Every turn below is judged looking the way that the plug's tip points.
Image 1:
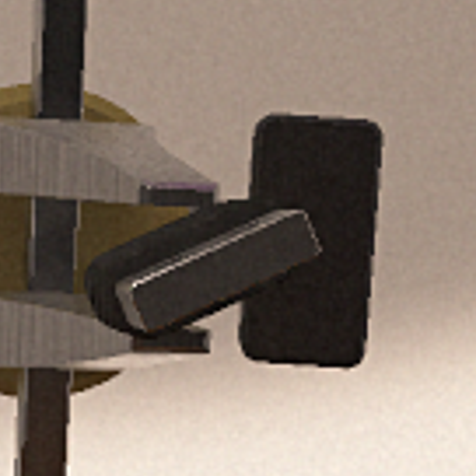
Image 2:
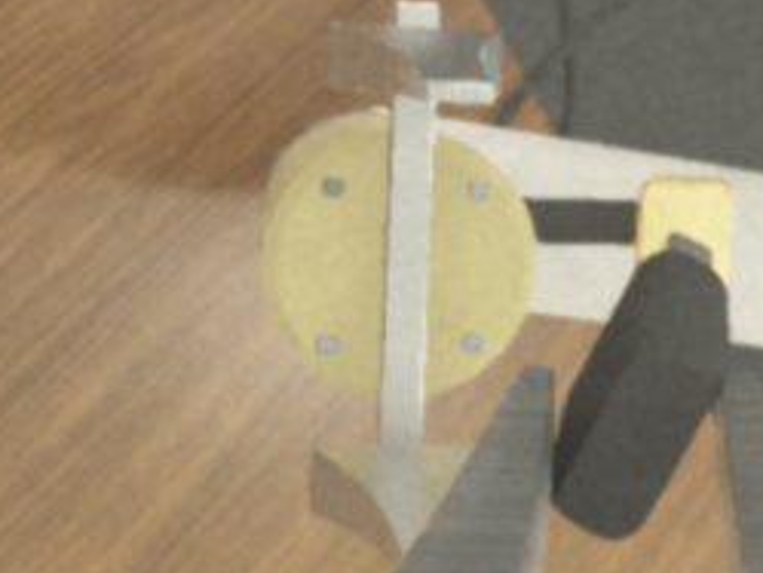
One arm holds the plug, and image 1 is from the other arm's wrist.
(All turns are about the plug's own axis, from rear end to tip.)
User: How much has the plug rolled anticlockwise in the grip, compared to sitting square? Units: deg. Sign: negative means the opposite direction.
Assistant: -26
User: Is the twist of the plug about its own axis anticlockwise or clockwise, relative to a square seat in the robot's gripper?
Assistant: clockwise
